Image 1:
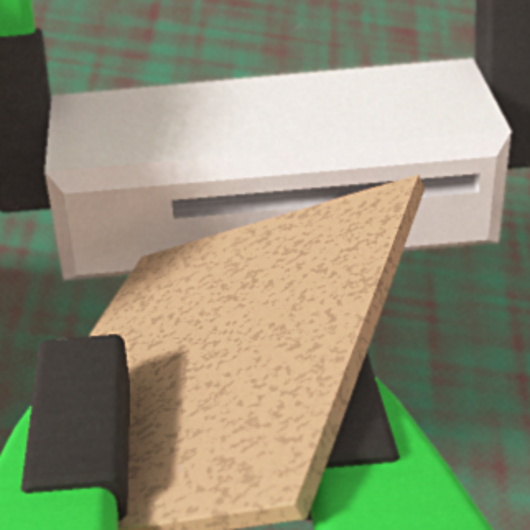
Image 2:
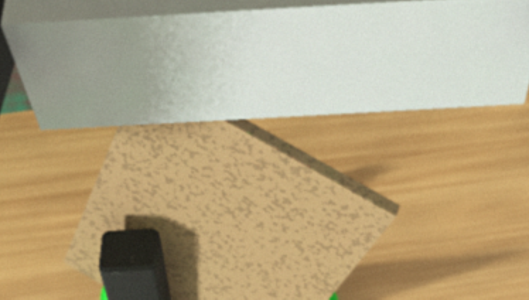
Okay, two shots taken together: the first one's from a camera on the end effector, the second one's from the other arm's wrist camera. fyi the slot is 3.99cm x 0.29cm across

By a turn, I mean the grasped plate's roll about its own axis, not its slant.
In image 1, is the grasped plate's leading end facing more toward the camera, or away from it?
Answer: away

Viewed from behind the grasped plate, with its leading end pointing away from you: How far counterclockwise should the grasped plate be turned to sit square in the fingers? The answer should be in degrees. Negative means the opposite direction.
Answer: -24
